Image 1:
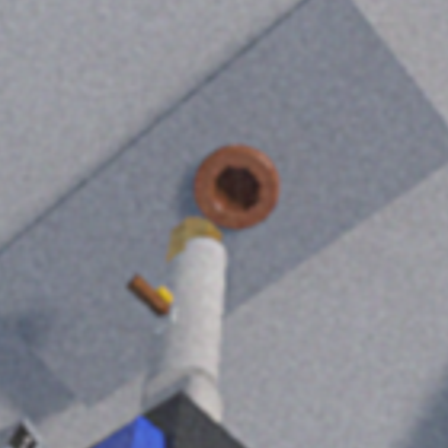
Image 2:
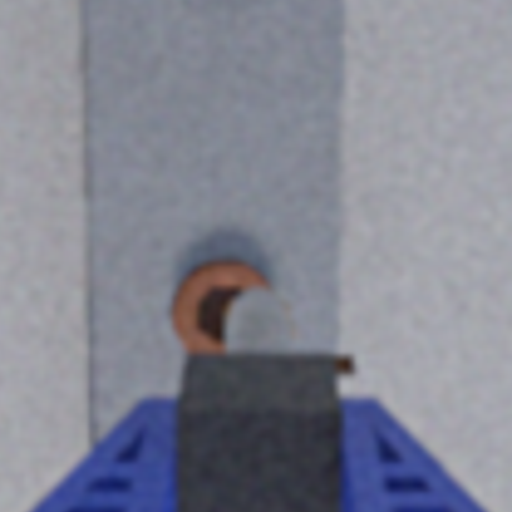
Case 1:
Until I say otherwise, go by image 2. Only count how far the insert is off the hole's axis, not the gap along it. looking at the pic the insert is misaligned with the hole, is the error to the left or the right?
to the right
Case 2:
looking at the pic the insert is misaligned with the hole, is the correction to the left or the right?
to the left
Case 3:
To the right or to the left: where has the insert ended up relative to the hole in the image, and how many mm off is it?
To the right, 1.2 mm
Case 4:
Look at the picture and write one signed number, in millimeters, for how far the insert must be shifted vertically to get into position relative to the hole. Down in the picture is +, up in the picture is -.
+4.9 mm
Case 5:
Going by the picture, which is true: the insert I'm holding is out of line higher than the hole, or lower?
higher
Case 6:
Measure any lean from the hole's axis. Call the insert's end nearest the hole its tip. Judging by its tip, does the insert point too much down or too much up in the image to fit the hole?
down
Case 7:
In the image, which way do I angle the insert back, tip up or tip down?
Tip up
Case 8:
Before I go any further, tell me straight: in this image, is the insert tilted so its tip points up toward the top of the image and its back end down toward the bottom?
No
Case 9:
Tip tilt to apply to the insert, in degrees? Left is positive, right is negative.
+11°
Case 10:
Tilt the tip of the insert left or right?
Left
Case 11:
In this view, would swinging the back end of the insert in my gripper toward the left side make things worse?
Yes
